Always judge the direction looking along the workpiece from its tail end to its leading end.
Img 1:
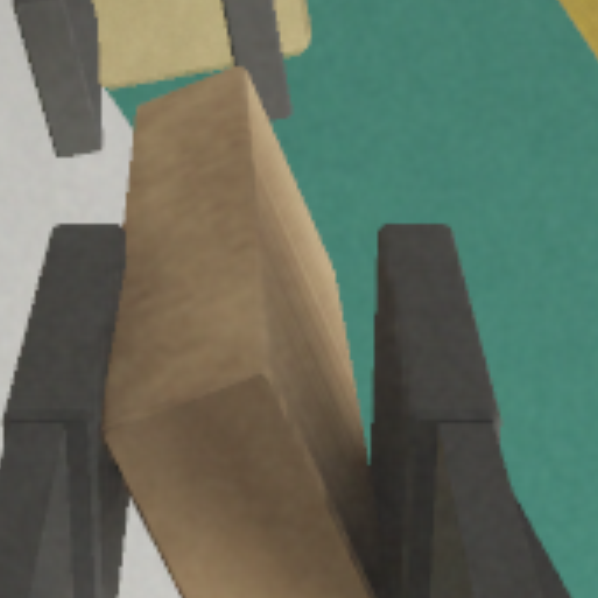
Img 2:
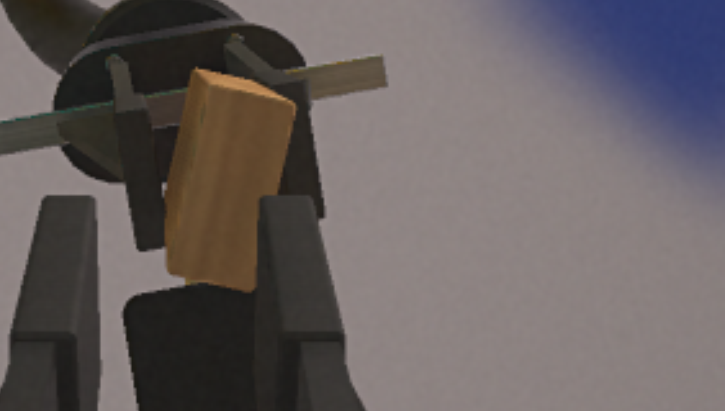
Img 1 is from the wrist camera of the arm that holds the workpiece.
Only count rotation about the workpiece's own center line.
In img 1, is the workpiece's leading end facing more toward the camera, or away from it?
Away
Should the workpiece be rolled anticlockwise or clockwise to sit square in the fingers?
Clockwise
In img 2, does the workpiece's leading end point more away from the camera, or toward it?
Toward
